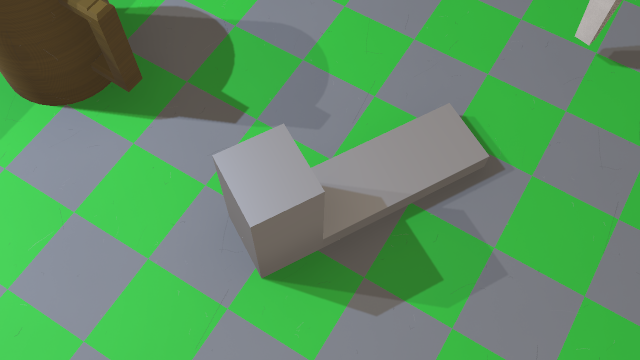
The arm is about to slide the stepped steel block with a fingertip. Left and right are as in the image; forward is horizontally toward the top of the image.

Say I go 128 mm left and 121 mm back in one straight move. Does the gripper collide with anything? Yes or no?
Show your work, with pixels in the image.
Path of the gripper's tip: (585, 37) to (386, 216)
Height above the table: 19 mm to 19 mm
Nothing is in the way.
Answer: No
